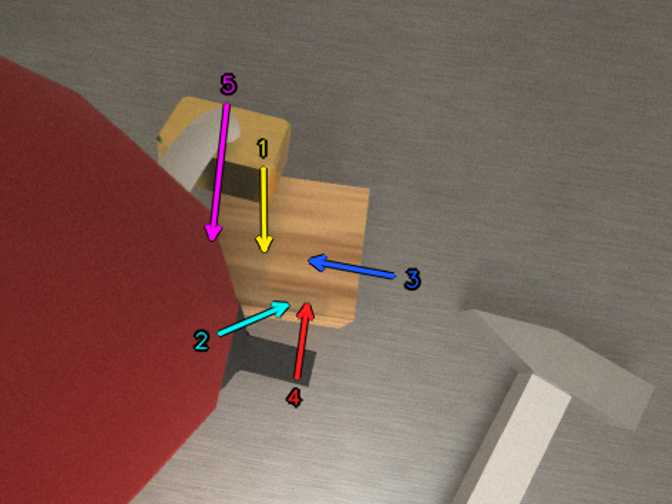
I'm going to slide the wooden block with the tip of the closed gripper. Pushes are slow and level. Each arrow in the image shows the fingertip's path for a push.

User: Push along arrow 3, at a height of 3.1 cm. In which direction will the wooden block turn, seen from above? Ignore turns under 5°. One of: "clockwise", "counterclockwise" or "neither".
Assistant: neither
